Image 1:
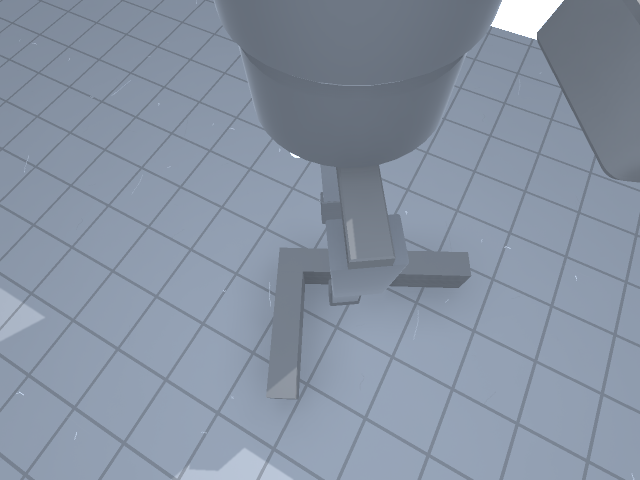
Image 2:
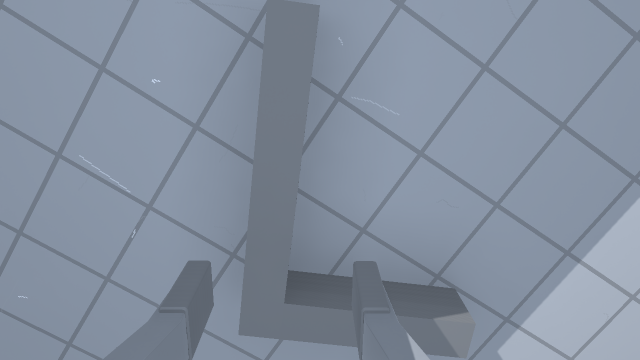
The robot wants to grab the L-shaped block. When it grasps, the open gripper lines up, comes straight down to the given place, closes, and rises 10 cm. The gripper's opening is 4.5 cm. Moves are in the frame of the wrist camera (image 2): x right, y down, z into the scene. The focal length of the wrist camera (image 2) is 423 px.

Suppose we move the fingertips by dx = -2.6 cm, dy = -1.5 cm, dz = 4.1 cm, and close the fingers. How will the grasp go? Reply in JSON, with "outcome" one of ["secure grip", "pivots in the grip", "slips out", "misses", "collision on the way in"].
{"outcome": "collision on the way in"}

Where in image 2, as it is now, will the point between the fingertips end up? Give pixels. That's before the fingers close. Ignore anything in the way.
(230, 224)

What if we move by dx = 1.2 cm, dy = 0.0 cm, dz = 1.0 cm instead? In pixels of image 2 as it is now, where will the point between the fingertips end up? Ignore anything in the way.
(318, 276)

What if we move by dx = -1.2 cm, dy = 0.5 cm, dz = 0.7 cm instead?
(248, 292)
